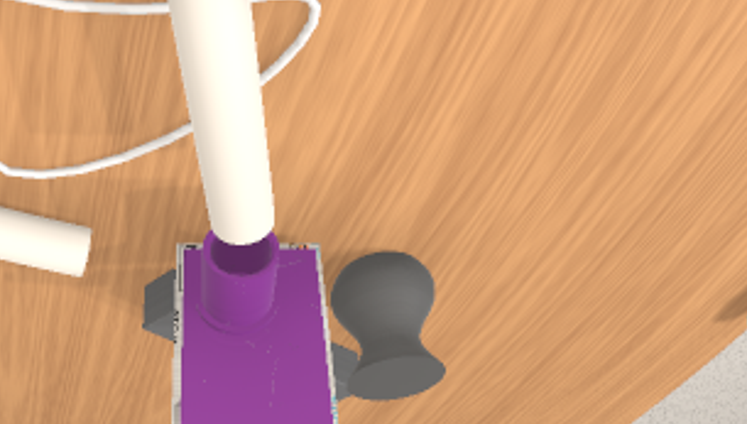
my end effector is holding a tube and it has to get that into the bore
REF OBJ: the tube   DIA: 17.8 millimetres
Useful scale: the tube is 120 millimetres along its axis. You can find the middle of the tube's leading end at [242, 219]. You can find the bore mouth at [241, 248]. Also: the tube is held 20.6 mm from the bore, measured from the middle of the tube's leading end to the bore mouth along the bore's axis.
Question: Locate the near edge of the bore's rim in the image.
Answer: [239, 273]
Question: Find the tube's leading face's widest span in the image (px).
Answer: 64
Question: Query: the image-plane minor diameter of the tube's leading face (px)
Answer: 48
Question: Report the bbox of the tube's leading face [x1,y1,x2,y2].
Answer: [211, 196, 274, 244]
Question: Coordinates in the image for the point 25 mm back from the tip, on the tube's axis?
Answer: [233, 156]
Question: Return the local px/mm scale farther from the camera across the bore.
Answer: 2.7
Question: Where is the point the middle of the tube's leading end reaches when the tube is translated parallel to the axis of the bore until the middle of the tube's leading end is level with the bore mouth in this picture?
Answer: [239, 261]
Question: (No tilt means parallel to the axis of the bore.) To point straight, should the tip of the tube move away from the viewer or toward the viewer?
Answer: away
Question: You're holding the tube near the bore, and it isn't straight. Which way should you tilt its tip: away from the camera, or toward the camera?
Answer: away
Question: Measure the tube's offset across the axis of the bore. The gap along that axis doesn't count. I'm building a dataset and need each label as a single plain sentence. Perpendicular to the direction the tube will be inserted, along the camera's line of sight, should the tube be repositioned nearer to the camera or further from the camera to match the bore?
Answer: It should be repositioned further from the camera.
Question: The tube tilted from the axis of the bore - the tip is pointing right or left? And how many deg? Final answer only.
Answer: 8° right
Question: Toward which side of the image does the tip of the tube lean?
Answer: Right
